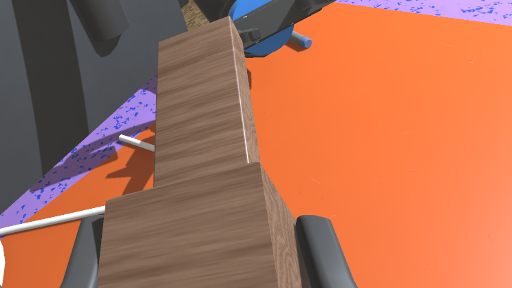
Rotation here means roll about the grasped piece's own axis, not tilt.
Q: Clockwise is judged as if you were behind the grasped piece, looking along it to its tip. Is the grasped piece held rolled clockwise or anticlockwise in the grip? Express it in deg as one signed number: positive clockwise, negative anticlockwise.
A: -24.7

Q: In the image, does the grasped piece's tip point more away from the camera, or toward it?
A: away

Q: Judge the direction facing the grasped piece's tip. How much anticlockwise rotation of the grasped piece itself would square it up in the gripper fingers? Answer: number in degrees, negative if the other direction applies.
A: 24.7
